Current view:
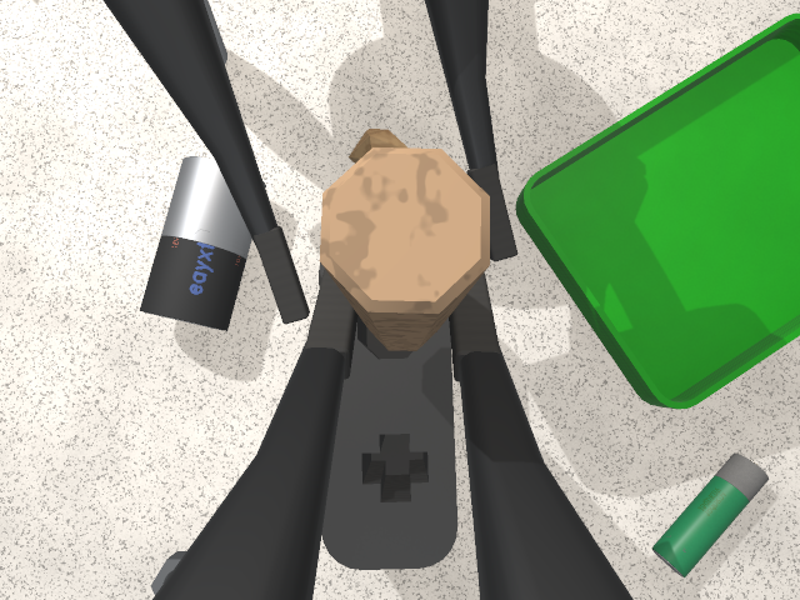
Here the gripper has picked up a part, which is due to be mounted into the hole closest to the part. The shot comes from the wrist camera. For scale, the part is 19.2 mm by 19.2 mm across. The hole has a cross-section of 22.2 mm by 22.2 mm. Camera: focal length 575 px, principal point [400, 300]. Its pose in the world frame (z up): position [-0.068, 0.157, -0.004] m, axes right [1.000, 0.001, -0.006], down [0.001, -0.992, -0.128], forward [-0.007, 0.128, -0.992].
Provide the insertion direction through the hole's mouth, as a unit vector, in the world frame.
[0.00, 0.00, -1.00]

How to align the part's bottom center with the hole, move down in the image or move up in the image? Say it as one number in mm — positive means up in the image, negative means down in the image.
-0.1

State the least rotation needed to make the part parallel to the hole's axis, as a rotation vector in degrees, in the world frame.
[0, 0, 0]

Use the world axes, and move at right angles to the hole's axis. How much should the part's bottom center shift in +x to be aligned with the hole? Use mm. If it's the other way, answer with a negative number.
-3.8

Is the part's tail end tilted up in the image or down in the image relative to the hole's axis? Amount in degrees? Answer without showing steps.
Up, 0.1°

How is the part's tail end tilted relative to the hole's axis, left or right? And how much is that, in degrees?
Right, 0.2°

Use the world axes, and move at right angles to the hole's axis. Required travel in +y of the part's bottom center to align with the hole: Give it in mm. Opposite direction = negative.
-0.1
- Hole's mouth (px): [391, 324]
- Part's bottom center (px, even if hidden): [403, 317]
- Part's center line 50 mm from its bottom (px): [404, 291]
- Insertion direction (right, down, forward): [0.01, 0.13, 0.99]
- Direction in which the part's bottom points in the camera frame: [0.00, 0.13, 0.99]
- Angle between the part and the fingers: 41.5°
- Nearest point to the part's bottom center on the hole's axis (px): [390, 317]
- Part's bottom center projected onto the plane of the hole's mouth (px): [403, 323]
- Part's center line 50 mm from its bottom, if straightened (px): [403, 292]
